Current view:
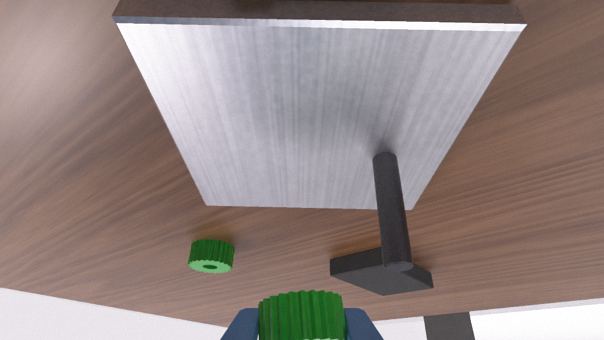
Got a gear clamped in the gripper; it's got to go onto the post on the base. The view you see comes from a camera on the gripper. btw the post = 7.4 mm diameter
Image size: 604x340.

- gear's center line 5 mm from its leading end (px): [301, 320]
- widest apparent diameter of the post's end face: 26 px
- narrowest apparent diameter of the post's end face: 8 px
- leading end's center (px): [300, 302]
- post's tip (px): [398, 267]
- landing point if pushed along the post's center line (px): [300, 284]

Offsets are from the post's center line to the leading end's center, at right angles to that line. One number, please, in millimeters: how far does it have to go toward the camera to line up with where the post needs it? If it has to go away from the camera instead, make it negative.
+15.1 mm

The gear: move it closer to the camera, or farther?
Closer
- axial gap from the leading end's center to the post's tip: 4.9 mm
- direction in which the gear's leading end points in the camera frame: [-0.08, -0.82, 0.57]

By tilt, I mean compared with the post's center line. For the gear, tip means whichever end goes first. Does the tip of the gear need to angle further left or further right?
Further right

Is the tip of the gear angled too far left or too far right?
Too far left
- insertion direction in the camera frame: [0.02, -0.84, 0.54]
